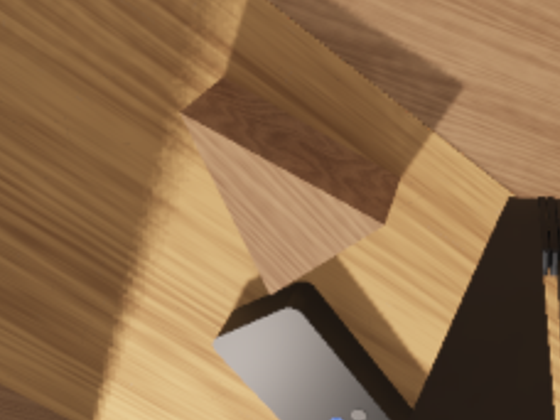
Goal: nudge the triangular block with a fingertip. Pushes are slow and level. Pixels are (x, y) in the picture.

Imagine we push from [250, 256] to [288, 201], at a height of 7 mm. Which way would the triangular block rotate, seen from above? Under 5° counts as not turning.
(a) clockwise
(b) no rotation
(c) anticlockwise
c
